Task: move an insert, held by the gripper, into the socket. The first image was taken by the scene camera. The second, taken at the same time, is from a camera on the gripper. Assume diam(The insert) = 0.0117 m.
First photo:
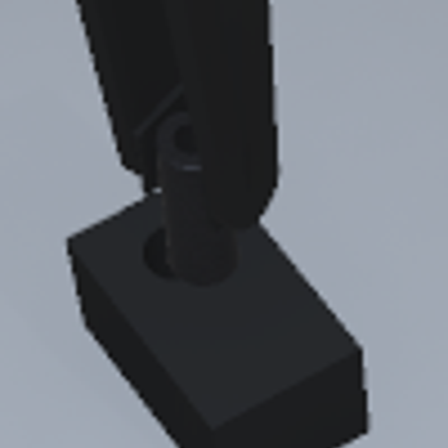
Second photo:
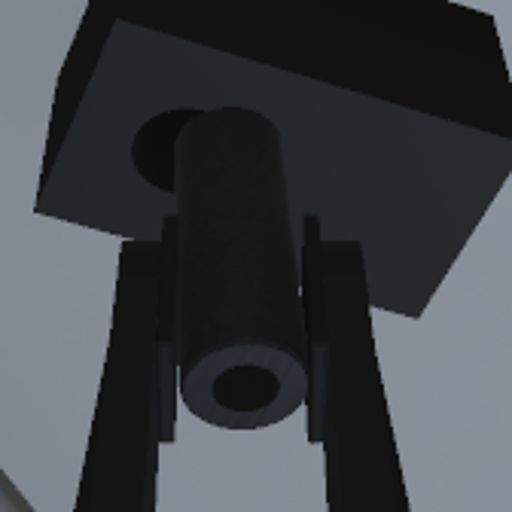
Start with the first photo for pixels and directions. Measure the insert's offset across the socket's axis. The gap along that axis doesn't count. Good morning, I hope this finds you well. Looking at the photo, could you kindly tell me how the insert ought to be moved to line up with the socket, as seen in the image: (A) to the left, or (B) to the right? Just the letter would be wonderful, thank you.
A

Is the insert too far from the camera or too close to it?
Too close to the camera, by 2.5 mm.

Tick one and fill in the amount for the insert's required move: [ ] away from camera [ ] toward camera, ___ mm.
Away from camera, 2.5 mm

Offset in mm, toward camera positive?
2.5 mm

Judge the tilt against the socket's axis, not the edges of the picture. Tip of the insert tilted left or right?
Left

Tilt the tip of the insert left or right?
Right

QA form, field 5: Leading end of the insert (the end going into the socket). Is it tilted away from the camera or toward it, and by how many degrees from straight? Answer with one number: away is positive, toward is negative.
2°

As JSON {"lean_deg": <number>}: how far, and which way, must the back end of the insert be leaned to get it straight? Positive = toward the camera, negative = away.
{"lean_deg": -2}
